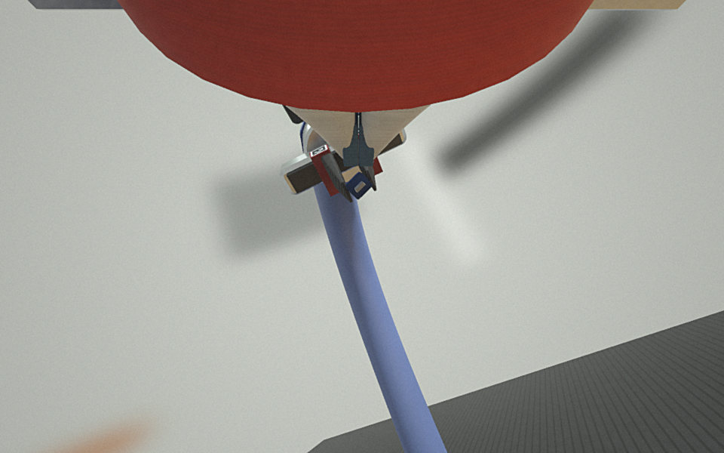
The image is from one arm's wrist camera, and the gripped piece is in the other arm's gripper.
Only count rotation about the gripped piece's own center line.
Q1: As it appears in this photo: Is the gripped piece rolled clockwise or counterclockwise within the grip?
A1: Counterclockwise
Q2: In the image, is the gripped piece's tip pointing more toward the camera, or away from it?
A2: Toward
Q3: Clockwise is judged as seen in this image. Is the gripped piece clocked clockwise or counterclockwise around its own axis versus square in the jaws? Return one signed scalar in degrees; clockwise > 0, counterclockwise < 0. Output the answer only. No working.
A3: -19
